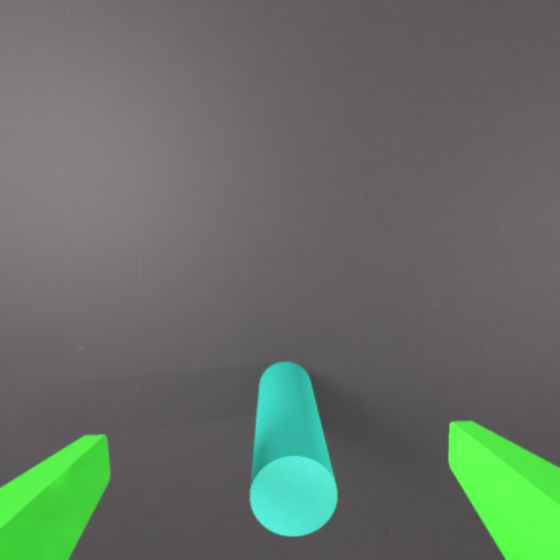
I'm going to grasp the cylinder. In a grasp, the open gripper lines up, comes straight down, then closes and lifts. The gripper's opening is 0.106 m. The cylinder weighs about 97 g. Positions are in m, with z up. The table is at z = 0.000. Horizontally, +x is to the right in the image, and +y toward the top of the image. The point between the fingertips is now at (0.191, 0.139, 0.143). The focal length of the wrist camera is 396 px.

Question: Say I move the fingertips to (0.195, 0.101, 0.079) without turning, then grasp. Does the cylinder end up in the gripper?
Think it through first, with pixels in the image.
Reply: Open fingertips: (176, 453) and (395, 444)
Their height above the table: 0.079 m
Way in: clear.
The fingers overlap it by 0.032 m from their tips.
Width at the pads: 0.034 m
Once gripped, the pads press on it head-on.
Weight: about 97 g
Center of mass: (288, 427), 0.002 m horizontally from the middle of where it's gripped
The pads can hold that.
Answer: Yes.

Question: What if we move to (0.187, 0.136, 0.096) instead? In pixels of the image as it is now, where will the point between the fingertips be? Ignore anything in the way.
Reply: (267, 394)

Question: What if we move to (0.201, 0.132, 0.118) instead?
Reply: (305, 428)
